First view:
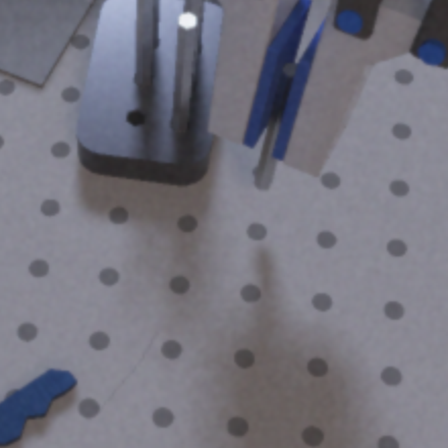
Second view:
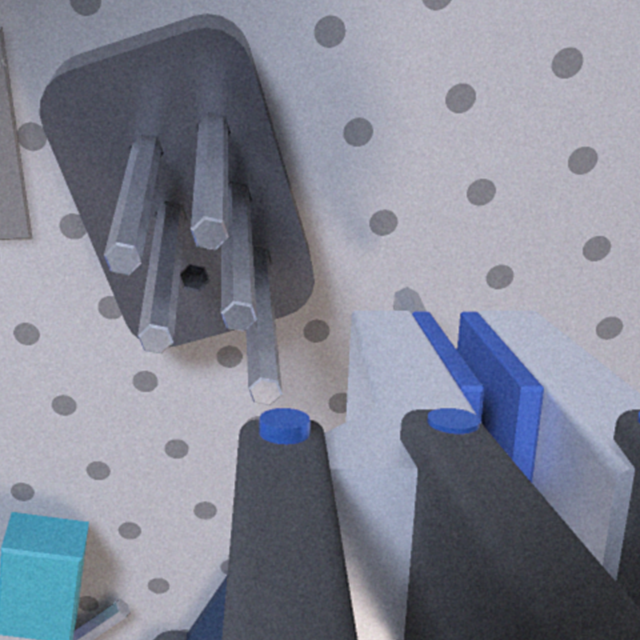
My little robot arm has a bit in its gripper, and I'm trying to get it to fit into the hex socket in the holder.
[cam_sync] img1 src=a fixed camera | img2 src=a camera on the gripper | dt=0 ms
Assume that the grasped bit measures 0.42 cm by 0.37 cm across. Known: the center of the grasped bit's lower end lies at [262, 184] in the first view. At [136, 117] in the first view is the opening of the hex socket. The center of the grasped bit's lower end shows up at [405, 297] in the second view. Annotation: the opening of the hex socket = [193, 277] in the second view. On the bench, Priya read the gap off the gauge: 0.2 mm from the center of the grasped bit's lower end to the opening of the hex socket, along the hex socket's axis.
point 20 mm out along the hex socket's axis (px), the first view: [137, 64]
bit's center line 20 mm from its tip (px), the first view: [275, 133]
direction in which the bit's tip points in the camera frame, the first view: [-0.04, 0.44, 0.90]
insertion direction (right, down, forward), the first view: [0.00, 0.44, 0.90]
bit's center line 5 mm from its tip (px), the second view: [411, 312]
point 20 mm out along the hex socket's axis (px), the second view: [189, 343]
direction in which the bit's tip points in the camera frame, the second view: [-0.02, -0.49, 0.87]
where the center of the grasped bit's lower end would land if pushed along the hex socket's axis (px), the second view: [405, 297]
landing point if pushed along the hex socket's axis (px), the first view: [262, 184]

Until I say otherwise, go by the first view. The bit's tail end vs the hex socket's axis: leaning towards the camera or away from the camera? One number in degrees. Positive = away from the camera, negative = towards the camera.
0.6

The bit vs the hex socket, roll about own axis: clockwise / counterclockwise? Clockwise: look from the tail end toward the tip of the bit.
clockwise

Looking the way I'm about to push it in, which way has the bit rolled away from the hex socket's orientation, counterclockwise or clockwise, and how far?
Clockwise, 17.8°.

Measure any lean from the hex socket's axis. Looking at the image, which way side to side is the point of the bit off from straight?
Left

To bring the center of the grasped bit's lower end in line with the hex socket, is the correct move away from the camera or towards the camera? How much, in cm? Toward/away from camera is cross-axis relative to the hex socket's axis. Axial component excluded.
1.47 cm away
